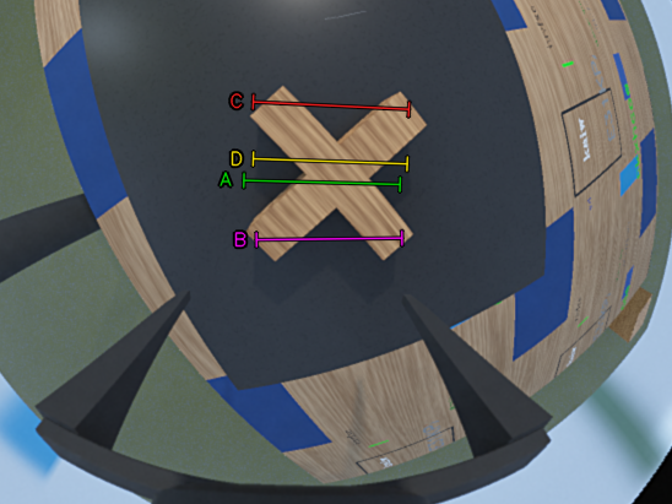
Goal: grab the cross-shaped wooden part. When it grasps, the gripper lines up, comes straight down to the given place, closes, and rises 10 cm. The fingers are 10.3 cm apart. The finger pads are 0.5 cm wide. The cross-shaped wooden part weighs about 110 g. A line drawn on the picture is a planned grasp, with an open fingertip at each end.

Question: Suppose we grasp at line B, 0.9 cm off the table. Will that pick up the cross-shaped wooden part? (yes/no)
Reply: no
